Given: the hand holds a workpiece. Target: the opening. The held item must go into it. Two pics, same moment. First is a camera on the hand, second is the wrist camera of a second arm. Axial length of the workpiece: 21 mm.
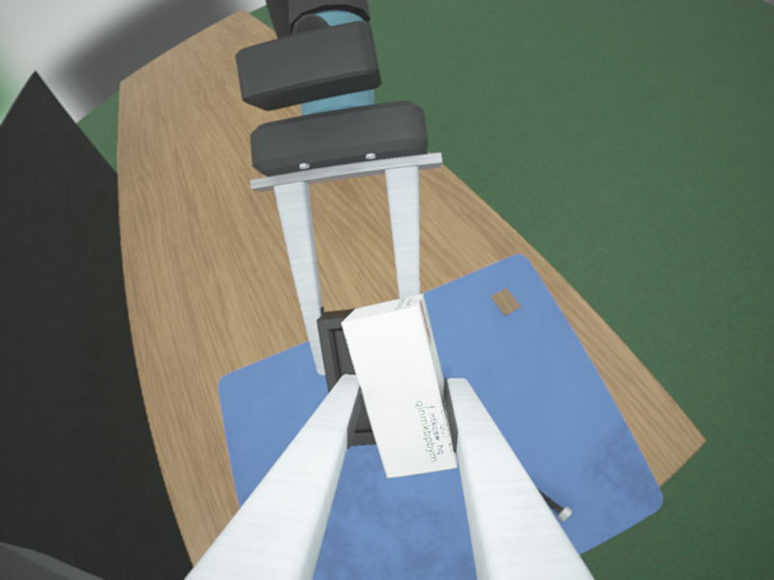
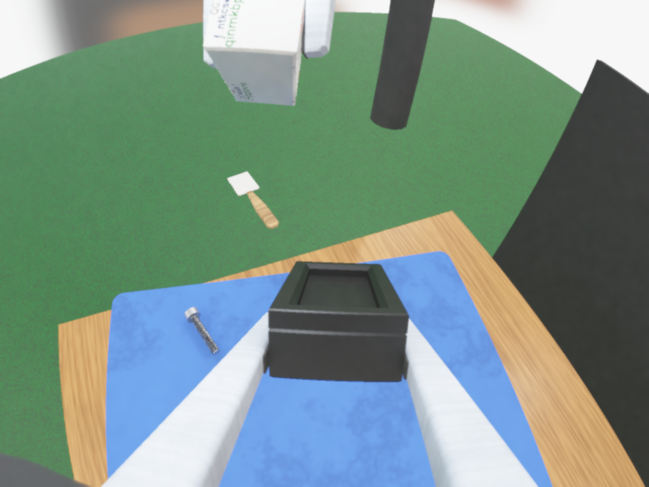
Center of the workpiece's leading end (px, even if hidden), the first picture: [408, 376]
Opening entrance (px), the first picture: [365, 383]
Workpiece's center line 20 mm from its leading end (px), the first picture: [402, 399]
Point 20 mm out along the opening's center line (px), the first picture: [360, 398]
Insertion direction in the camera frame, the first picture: [0.08, -0.14, 0.99]
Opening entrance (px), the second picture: [338, 281]
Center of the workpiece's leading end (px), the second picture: [258, 83]
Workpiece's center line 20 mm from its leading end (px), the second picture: [267, 28]
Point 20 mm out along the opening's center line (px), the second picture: [340, 230]
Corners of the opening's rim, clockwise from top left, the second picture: [309, 264], [367, 266], [382, 306], [295, 302]
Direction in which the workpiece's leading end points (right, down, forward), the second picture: [-0.11, 0.99, 0.13]
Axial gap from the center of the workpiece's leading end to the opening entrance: 69.6 mm
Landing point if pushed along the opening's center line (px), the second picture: [253, 297]
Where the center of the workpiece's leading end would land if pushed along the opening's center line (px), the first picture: [412, 330]

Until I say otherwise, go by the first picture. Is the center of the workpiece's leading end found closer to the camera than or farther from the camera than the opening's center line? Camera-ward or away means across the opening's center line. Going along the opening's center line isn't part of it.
Closer

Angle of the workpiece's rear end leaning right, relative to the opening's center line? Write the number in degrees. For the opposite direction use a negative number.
-3

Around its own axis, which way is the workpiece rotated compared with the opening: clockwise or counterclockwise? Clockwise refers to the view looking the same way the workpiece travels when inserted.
Counterclockwise

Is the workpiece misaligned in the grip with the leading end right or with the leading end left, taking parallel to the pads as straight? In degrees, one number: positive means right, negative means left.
5

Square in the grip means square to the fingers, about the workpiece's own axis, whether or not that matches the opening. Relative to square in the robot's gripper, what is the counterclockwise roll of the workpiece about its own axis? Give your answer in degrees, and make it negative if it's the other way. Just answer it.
16

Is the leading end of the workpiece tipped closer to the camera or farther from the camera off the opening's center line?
Closer

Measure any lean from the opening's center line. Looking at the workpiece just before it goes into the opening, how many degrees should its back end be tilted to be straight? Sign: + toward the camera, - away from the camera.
+3°

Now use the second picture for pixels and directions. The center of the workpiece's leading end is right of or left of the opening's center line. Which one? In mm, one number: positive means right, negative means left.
-30.3

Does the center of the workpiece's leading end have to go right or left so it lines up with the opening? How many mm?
Right, 30.3 mm

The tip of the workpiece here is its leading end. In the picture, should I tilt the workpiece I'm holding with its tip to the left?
No

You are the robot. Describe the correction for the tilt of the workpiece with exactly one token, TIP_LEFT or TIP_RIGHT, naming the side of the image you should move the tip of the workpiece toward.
TIP_RIGHT
